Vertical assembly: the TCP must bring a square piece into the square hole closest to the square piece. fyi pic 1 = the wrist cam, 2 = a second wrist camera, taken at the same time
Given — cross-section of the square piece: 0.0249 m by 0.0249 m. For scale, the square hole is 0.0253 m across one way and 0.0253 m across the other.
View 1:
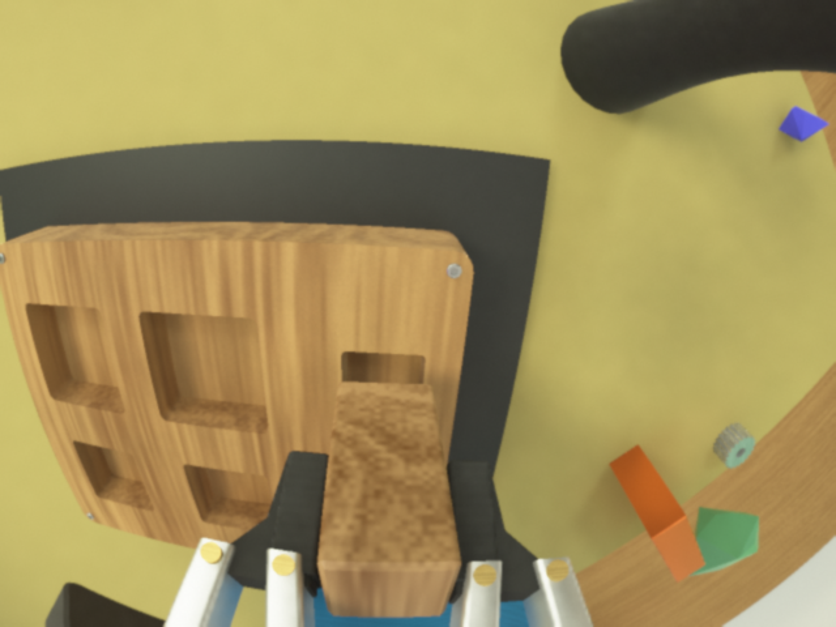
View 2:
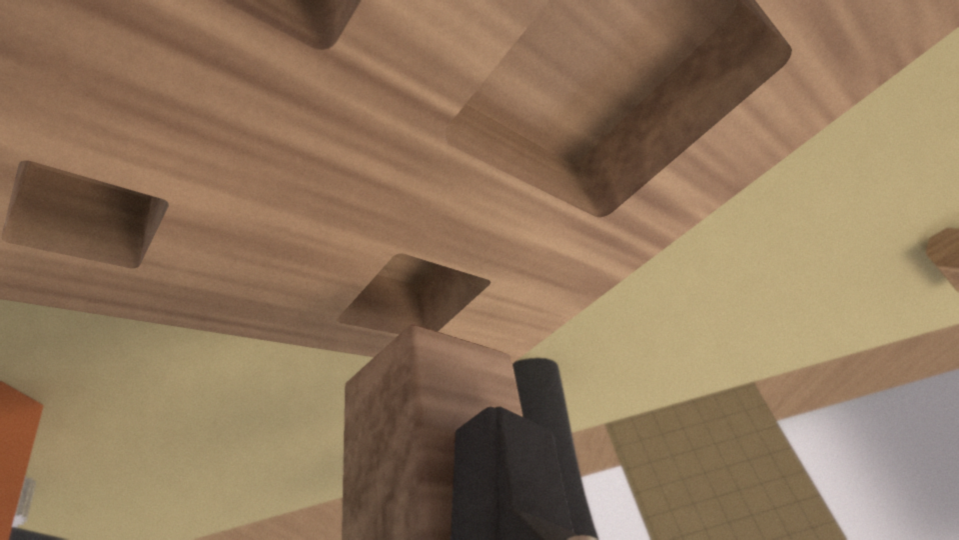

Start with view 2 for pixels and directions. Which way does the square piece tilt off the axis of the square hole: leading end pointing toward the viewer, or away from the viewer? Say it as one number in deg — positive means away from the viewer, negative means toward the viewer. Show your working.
Leading end at [427, 365]
30 mm back along its center line: [441, 522]
If it were straight, that would be at [459, 520]
The difference has a component of 1.5 px toward the viewer
At about 1.34 px/mm, that's 1.5 / 1.34 = 1.1 mm
Its tail end leans asin(1.1 / 30) = 2° that way, so its leading end points away from the viewer
So: 2

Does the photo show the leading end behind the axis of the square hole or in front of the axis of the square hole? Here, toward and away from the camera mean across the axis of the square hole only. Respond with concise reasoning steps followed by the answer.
View 2: leading end at [427, 365], square hole at [414, 301]
View 1: leading end at [384, 416], square hole at [382, 389]
Let g be the gap along the axis, d the offset away from view 2's camera, and s the offset to the right in view 2
s ≈ -0.1 mm
In view 2 it looks 13.3 mm out along the axis: 0.83 g + 0.56 d = 13.3
In view 1 it looks 7.4 mm out along the axis: 0.53 g - 0.56 d - 0.63 s = 7.4
Solving: g = 15.2 mm, d = 1.3 mm
So: Behind

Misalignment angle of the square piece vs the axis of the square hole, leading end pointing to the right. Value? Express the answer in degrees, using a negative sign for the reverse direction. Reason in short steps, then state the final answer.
Leading end at [427, 365]
30 mm back along its center line: [441, 522]
If it were straight, that would be at [459, 520]
The difference has a component of 17.9 px to the left
At about 5.97 px/mm, that's 17.9 / 5.97 = 3.0 mm
Its tail end leans asin(3.0 / 30) = 6° that way, so its leading end points to the right
So: 6

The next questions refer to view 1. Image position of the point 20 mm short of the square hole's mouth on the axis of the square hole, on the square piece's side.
[379, 428]

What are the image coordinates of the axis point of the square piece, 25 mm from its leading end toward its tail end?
[385, 485]

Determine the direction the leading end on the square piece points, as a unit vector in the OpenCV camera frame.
[-0.07, -0.47, 0.88]

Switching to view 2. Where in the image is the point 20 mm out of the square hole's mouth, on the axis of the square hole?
[431, 383]

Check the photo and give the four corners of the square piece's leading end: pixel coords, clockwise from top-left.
[350, 378], [412, 323], [504, 352], [439, 398]

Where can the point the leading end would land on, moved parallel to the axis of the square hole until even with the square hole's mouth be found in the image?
[415, 304]

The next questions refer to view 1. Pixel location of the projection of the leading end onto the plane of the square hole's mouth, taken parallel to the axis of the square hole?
[385, 387]

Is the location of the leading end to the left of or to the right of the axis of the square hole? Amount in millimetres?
1.1 mm right

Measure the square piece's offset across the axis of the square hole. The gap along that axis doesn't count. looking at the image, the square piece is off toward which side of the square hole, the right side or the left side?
the right side
